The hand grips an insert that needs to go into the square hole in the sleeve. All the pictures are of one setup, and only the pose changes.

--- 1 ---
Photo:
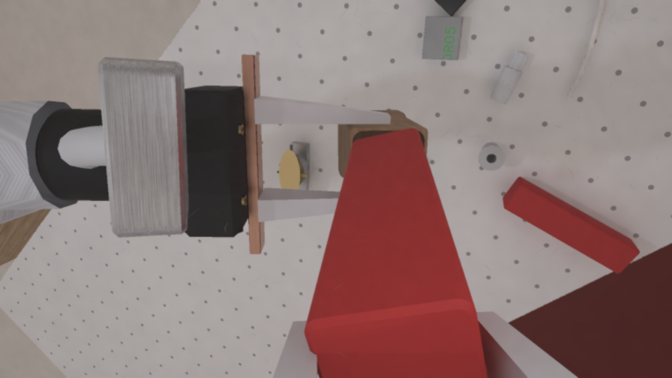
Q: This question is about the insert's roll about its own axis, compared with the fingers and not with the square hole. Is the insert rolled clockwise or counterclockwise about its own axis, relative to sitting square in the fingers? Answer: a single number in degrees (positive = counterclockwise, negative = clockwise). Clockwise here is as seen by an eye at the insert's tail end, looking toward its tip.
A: 14
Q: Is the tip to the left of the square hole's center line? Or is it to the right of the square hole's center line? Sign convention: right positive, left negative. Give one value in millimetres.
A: -0.1
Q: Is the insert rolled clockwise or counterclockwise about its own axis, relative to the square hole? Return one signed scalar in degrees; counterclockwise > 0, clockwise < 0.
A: 14
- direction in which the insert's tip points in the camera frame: [0.10, -0.36, 0.93]

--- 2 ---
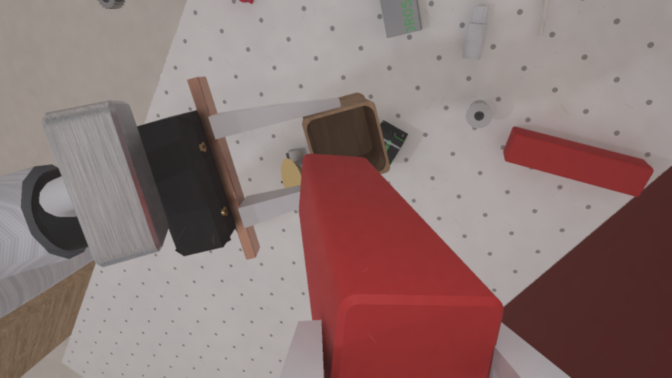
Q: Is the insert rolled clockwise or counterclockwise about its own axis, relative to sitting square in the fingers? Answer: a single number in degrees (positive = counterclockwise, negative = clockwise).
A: -6
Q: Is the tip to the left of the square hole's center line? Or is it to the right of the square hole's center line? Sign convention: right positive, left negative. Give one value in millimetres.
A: -7.8
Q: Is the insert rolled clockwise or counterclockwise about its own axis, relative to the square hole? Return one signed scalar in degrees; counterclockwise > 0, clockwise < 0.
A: -21
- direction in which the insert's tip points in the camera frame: [-0.13, -0.27, 0.95]

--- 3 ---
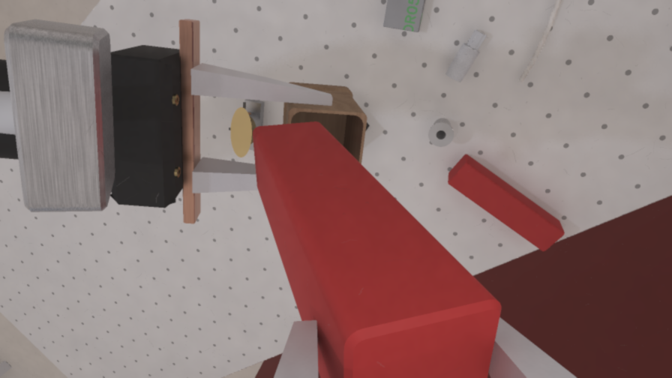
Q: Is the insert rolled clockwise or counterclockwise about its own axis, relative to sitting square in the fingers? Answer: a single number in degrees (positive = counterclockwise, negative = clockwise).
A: 0
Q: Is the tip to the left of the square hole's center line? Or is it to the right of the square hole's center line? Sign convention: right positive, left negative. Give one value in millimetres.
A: -17.1
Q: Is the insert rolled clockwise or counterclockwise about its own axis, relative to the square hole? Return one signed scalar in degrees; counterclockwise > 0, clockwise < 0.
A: 6
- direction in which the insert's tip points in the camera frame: [-0.30, -0.40, 0.87]

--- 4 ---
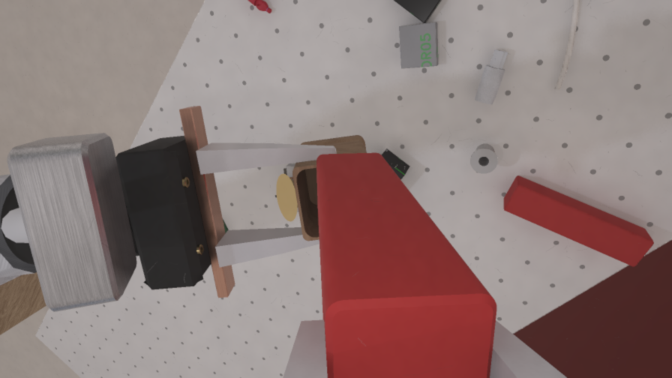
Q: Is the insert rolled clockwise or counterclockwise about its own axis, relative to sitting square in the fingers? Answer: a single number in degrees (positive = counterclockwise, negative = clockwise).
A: 0
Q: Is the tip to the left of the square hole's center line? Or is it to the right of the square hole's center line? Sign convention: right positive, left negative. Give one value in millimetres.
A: 7.0
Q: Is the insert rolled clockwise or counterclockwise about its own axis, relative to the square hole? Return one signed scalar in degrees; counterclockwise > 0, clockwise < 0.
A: -7
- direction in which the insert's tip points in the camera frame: [-0.07, -0.28, 0.96]

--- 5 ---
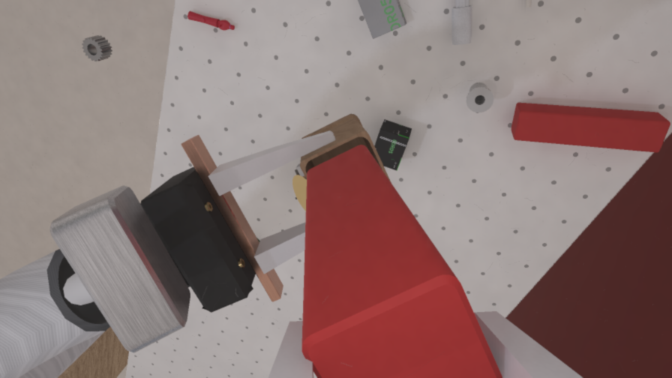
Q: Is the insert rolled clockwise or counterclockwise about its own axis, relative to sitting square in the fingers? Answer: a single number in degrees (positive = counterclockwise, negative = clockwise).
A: 25
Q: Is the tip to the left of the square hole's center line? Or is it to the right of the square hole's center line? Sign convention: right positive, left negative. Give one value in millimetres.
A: -0.9
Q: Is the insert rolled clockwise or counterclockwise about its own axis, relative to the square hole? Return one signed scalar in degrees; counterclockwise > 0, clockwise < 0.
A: 0
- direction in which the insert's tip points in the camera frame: [-0.07, -0.28, 0.96]

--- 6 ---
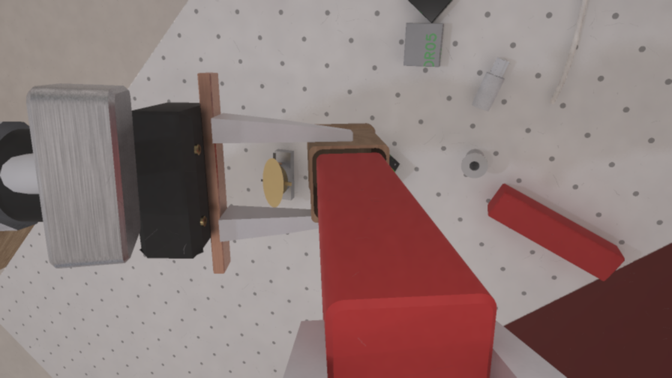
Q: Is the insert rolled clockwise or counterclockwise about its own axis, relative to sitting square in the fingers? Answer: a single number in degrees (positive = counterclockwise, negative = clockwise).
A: 0
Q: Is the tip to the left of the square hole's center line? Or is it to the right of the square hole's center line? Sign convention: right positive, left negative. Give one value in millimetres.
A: 0.0
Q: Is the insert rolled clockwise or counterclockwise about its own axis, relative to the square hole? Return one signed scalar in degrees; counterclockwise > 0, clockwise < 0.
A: 0
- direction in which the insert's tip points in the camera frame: [-0.07, -0.28, 0.96]

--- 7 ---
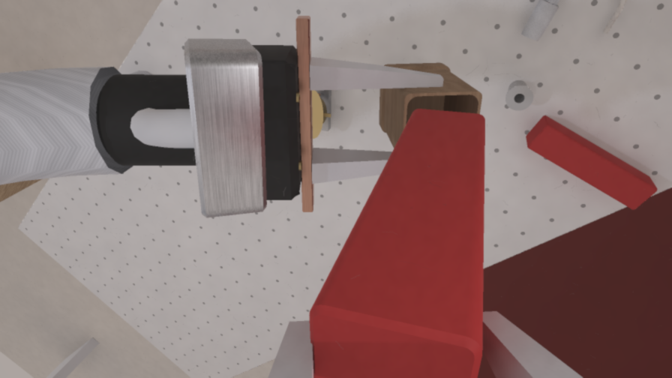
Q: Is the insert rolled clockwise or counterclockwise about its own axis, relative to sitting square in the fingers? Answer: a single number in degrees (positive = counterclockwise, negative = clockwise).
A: 0
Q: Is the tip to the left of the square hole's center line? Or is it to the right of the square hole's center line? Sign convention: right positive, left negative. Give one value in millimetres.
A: -4.5
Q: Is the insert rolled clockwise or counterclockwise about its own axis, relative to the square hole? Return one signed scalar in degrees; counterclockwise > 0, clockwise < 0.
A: -1
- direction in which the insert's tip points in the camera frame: [0.30, -0.44, 0.85]

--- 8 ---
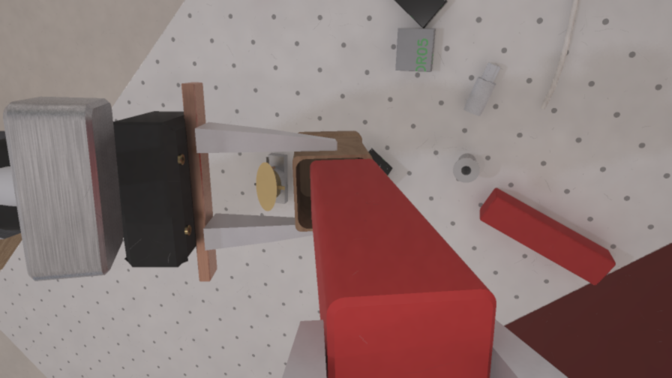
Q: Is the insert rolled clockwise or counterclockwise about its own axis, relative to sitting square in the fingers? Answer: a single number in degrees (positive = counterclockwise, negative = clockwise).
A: 0
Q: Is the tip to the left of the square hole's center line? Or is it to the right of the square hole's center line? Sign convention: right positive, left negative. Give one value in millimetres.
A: 4.8
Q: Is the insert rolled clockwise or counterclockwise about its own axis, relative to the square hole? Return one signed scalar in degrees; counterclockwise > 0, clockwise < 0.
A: 0
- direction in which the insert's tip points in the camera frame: [-0.09, -0.25, 0.96]
